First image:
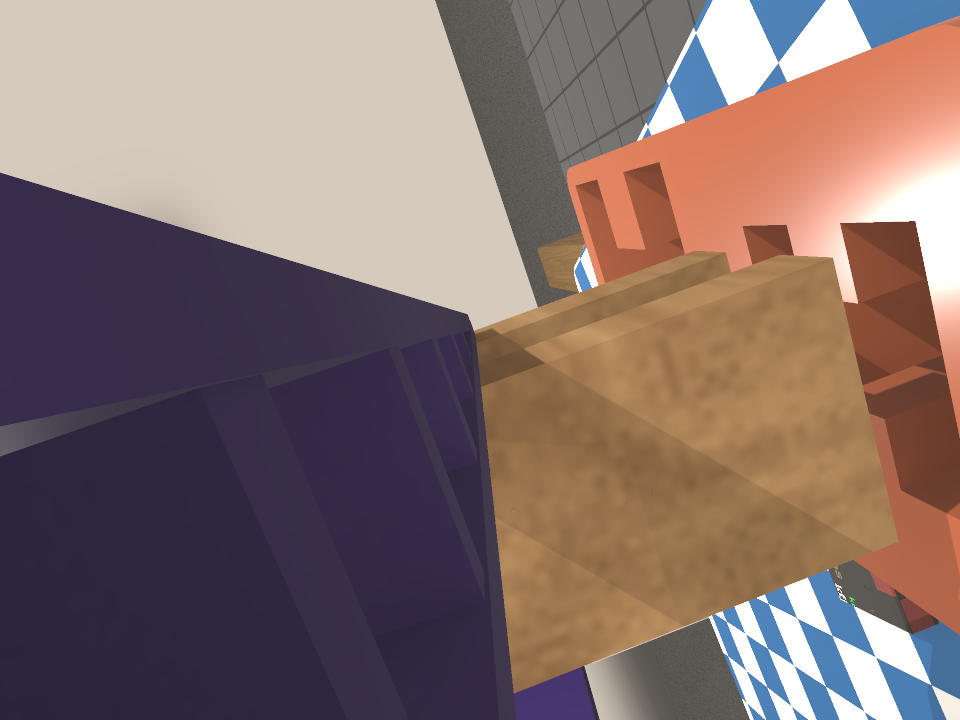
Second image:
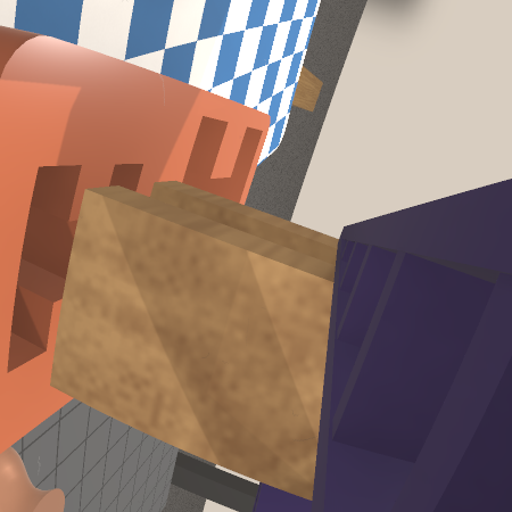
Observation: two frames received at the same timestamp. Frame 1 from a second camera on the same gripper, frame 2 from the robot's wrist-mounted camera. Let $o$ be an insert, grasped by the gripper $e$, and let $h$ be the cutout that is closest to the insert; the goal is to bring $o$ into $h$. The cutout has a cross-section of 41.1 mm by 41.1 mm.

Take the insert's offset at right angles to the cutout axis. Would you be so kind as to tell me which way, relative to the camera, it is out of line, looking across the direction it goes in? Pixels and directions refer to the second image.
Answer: Away from the camera
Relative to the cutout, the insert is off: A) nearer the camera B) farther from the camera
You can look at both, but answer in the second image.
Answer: B
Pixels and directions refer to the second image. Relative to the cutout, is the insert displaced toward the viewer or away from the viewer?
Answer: Away from the viewer
